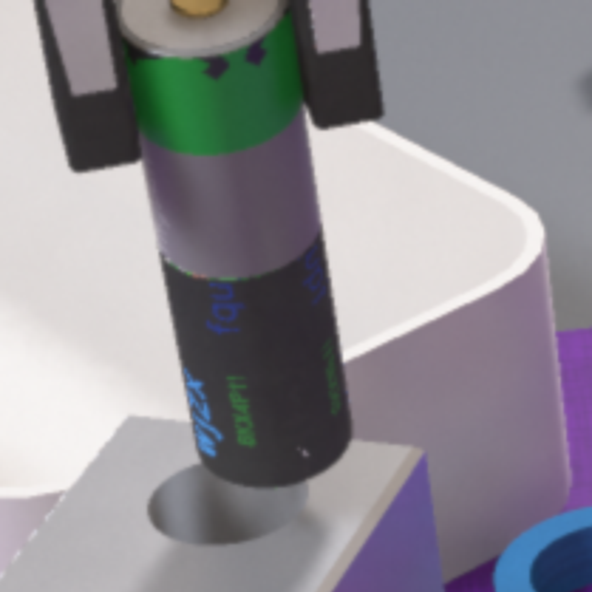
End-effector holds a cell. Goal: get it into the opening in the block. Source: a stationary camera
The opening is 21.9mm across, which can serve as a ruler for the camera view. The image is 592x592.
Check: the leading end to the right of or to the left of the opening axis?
Right
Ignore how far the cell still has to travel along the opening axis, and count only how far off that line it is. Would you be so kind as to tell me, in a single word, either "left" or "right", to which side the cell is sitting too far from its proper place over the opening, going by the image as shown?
right
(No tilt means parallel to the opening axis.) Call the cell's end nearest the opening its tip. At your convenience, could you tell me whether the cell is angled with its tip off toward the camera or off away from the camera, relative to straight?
Away
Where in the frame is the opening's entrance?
[228, 500]
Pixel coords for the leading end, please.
[274, 437]
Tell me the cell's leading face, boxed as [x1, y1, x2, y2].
[196, 385, 353, 490]
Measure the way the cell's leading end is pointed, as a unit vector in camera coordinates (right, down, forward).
[0.04, 0.69, 0.72]
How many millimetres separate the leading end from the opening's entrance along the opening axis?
9.3 mm
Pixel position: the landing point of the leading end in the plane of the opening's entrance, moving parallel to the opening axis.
[284, 495]
